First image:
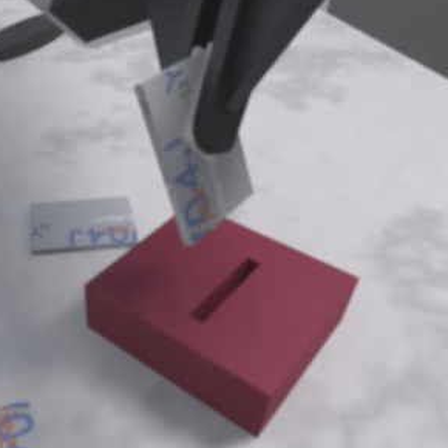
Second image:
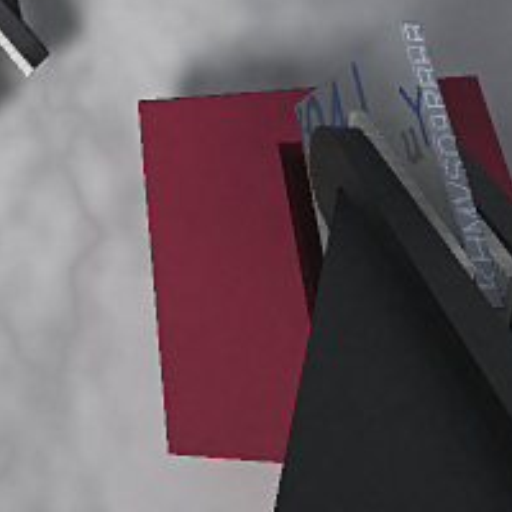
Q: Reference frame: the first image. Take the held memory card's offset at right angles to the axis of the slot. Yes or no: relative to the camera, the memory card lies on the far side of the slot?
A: Yes
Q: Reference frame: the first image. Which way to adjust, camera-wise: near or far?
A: Near.
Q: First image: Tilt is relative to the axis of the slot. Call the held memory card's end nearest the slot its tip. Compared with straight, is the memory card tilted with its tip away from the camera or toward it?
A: It's tilted with its tip toward the camera.
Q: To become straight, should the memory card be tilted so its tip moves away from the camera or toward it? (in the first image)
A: It should be tilted so its tip moves away from the camera.
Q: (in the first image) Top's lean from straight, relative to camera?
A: 11.4° away from the camera.
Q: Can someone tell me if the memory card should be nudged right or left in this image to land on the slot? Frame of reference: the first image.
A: It should be nudged right.
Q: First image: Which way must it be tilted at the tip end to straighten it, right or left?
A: left
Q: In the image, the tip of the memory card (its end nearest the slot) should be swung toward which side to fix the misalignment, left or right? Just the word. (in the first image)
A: left
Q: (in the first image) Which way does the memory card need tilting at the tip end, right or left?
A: Left
